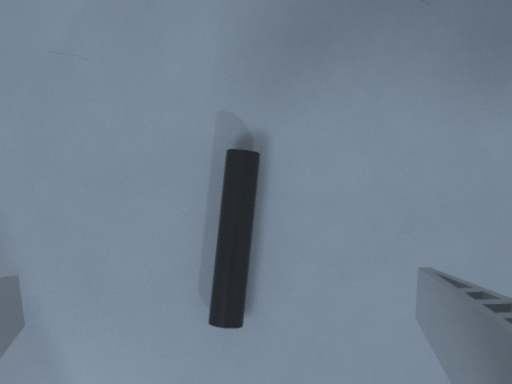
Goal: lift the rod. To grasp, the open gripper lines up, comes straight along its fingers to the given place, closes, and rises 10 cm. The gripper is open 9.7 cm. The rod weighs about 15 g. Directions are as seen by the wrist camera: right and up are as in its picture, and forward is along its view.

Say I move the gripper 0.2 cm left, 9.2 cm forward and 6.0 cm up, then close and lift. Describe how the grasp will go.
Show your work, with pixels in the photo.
Open fingertips: [120, 115] and [341, 111]
Their height above the table: 2.7 cm
Way in: clear.
Between the pads: nothing. They close 3.4 cm to the side of it.
Answer: The fingers miss it, and close on air.

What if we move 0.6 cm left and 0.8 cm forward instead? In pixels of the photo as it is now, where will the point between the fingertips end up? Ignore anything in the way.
[197, 290]

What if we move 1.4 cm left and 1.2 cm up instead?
[161, 249]
